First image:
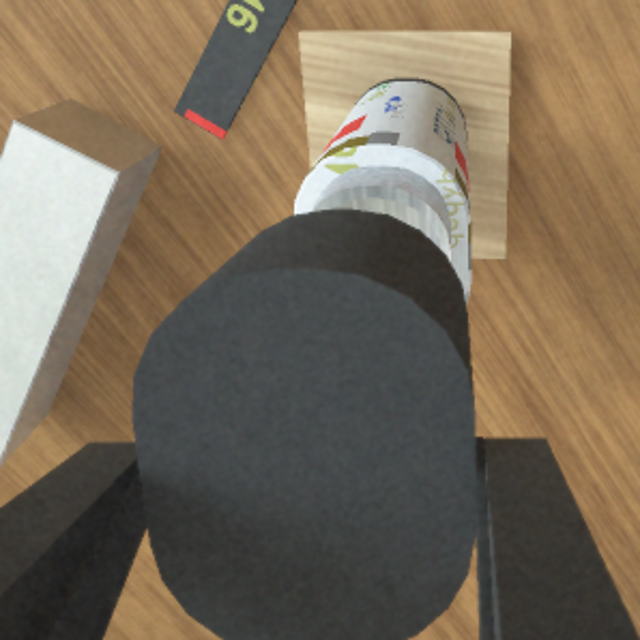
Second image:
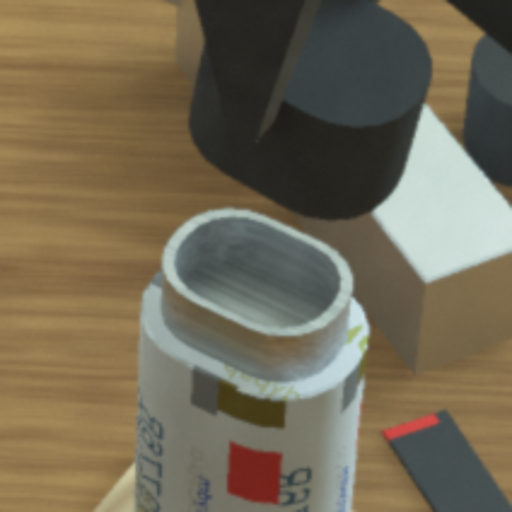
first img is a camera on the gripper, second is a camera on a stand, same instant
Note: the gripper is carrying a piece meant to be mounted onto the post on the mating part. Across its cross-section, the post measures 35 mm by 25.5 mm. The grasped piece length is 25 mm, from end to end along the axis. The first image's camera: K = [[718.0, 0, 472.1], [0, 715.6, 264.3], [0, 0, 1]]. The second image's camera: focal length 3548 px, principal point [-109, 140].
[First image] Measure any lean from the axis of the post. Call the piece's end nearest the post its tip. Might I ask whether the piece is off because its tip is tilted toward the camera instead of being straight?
No
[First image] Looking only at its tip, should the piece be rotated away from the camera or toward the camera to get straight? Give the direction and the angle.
Toward the camera, 7°
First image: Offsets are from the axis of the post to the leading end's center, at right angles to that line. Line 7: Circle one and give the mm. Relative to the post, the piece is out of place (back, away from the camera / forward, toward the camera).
Forward, toward the camera, 6 mm
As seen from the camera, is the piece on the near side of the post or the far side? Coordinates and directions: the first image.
near
